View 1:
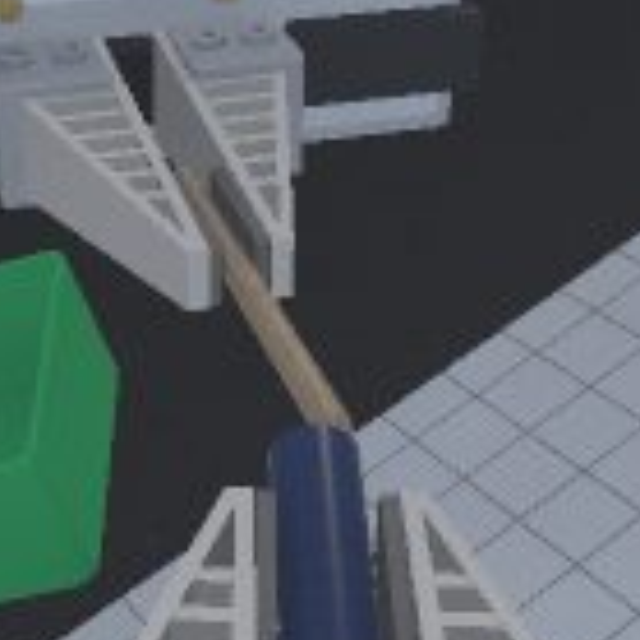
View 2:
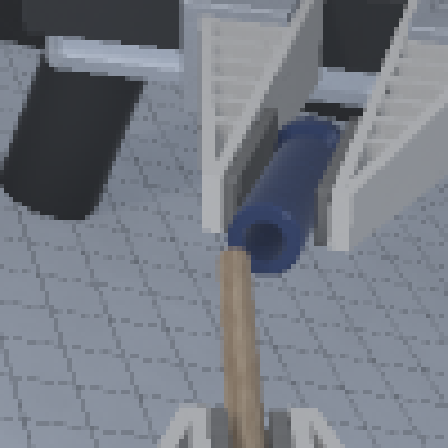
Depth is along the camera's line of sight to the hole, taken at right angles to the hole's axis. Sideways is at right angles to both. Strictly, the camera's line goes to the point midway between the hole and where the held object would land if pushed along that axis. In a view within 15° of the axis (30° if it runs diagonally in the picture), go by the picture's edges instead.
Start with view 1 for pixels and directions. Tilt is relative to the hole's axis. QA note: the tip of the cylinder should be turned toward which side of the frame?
Left
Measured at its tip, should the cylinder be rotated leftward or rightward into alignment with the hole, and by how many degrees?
Leftward, 16°
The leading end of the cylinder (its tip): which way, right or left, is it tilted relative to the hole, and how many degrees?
Right, 16°
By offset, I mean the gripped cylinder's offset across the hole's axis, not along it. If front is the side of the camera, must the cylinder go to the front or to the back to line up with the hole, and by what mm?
To the front, 1.7 mm.
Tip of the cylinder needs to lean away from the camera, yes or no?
Yes
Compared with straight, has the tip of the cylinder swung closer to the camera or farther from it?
closer
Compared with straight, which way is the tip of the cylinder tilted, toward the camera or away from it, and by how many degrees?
Toward the camera, 7°
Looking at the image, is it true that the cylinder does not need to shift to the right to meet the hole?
Yes
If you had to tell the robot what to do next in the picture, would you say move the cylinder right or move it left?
I'd say move it left.
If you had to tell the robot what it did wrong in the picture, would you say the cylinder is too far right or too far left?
I'd say it's too far right.
